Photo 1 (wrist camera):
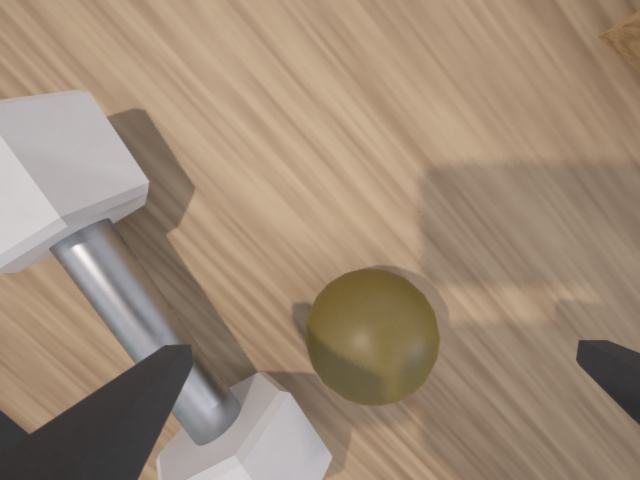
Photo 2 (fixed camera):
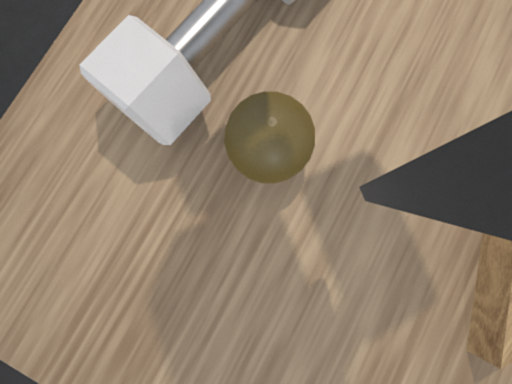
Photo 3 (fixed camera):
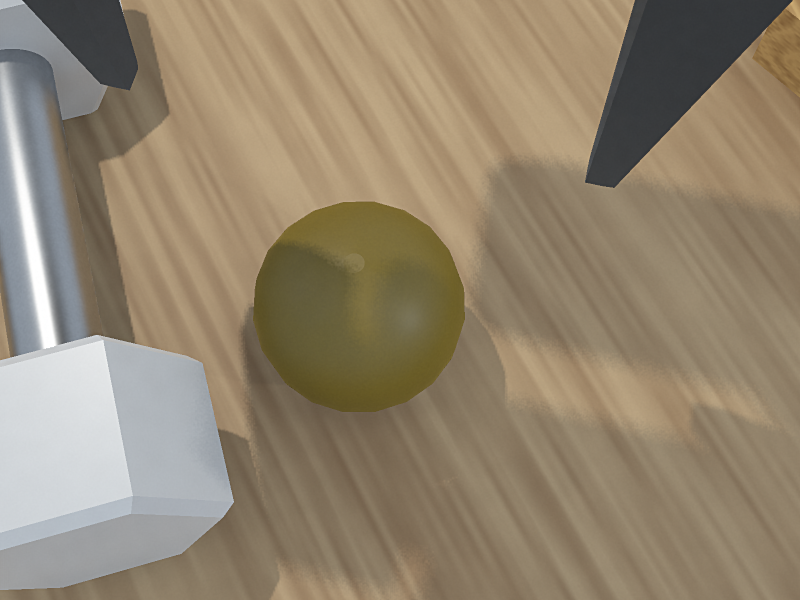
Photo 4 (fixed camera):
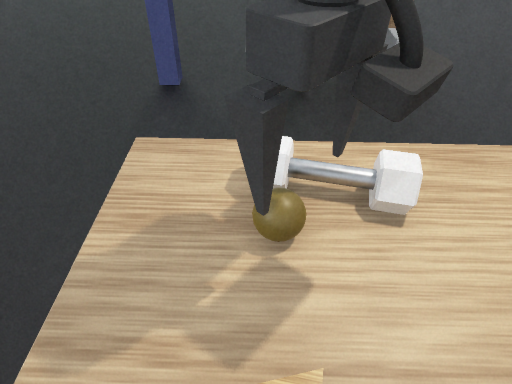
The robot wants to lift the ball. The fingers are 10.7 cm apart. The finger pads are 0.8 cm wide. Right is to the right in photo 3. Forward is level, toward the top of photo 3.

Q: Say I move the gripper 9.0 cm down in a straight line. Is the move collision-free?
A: No
